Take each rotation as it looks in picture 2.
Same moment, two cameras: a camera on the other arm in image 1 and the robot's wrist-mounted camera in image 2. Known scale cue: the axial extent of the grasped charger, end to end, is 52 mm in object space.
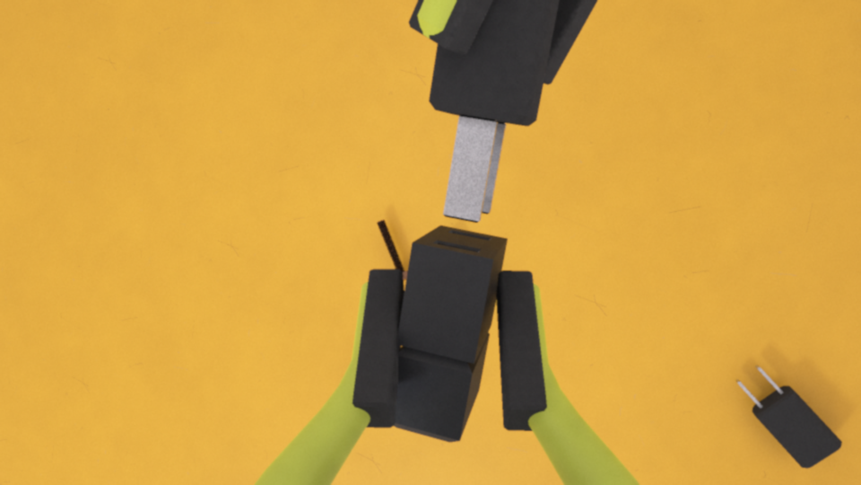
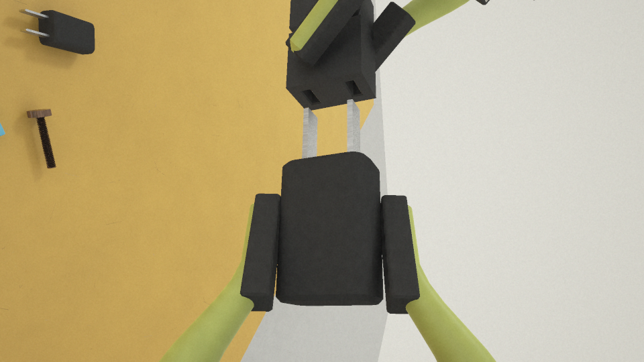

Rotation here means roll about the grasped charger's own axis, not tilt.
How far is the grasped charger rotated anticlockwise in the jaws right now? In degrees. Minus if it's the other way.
+22
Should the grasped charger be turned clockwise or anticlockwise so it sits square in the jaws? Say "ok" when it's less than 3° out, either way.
Clockwise
